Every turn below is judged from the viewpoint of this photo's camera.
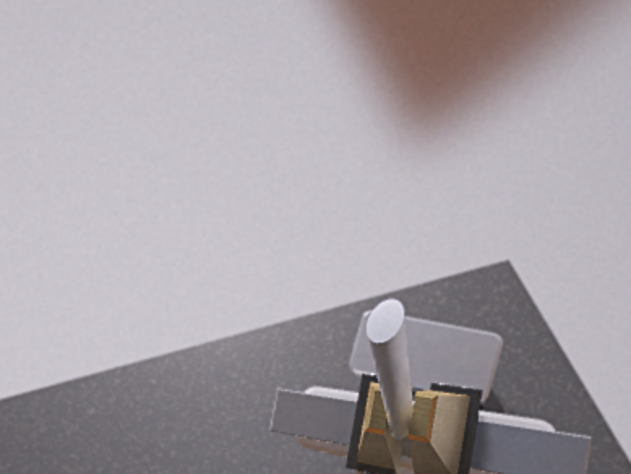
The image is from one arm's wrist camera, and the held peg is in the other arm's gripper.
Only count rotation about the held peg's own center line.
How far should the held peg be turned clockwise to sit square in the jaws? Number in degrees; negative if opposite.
-14
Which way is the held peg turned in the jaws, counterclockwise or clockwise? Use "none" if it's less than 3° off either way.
clockwise
